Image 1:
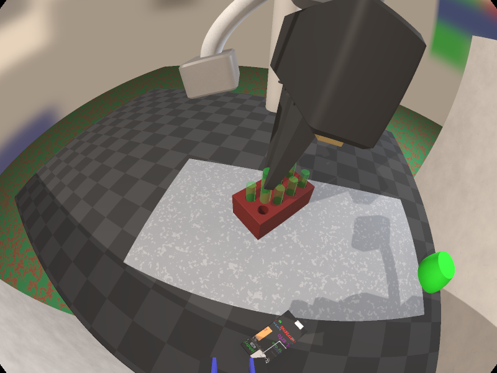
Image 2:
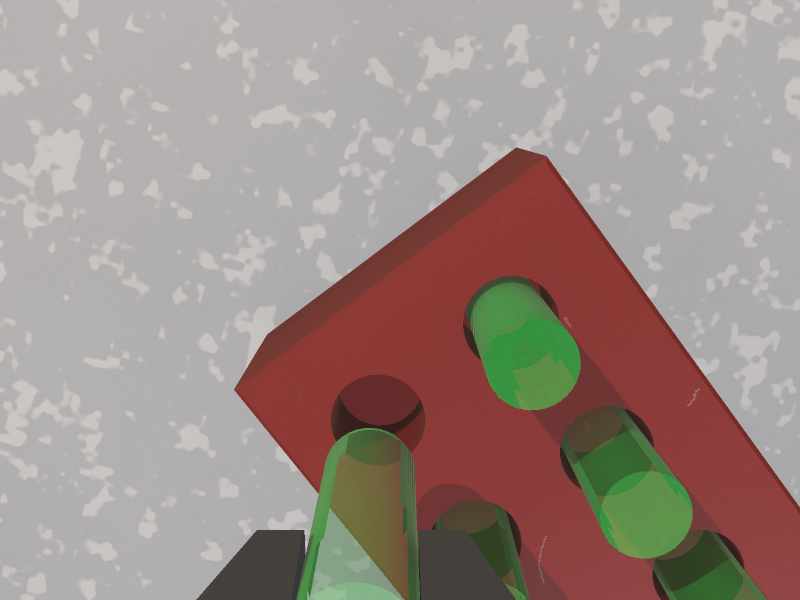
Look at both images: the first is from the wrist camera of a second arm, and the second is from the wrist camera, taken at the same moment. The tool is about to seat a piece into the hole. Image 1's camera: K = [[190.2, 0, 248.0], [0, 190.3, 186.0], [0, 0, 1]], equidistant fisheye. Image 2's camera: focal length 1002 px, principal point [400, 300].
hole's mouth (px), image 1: [263, 209]
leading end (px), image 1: [264, 200]
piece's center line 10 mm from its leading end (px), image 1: [265, 194]
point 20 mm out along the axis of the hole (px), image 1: [264, 198]
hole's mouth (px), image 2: [378, 420]
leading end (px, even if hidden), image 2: [369, 468]
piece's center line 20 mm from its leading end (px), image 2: [364, 535]
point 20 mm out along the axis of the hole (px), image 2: [374, 470]
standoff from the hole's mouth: 18.1 mm
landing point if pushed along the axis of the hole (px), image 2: [373, 423]
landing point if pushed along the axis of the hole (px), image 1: [263, 210]

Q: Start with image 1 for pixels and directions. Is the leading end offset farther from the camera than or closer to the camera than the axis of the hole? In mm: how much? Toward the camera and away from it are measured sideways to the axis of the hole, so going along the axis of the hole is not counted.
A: 0.5 mm closer

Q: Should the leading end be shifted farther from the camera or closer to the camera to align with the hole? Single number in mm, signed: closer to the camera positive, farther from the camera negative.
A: -0.5

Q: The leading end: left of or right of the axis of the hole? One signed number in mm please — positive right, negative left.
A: 0.6

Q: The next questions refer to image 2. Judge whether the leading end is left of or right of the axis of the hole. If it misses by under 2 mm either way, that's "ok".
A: ok

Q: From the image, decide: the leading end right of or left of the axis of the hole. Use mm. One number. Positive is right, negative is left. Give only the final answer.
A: -0.6

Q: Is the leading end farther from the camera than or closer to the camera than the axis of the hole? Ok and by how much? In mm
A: 0.5 mm farther
